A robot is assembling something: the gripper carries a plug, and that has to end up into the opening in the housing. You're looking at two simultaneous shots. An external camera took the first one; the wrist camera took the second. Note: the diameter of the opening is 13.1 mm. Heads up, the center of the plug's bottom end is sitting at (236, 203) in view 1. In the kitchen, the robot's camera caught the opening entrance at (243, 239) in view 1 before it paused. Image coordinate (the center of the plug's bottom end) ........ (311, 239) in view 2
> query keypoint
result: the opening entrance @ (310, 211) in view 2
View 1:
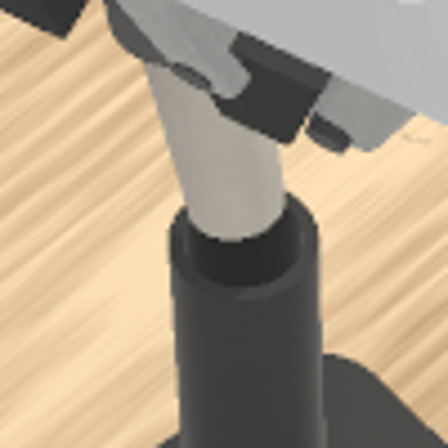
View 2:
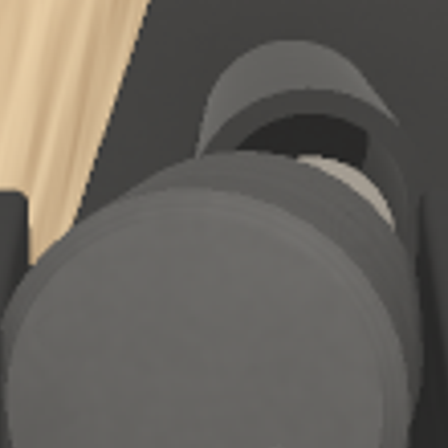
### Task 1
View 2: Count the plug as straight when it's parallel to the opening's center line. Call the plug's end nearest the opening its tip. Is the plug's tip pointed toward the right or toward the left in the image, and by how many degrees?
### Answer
Toward the right, 8°
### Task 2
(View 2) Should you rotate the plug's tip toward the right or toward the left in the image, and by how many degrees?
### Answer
Toward the left, 8°
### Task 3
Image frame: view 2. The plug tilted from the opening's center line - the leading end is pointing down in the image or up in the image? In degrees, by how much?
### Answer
0°
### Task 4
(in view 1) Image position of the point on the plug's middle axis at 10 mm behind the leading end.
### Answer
(222, 138)
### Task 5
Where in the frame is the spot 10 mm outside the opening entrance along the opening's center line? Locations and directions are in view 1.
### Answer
(240, 181)
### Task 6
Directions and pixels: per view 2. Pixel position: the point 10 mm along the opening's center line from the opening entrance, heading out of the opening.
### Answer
(315, 234)
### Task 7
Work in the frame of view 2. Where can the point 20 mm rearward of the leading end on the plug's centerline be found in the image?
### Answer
(271, 296)
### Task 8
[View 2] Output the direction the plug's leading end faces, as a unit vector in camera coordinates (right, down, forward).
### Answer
[0.14, -0.07, 0.99]
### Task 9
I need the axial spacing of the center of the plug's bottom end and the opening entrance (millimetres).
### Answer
7.1
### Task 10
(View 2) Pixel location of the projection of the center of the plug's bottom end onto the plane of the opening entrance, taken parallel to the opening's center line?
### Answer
(308, 222)
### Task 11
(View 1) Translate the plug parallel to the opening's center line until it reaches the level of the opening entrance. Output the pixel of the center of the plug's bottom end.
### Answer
(238, 244)
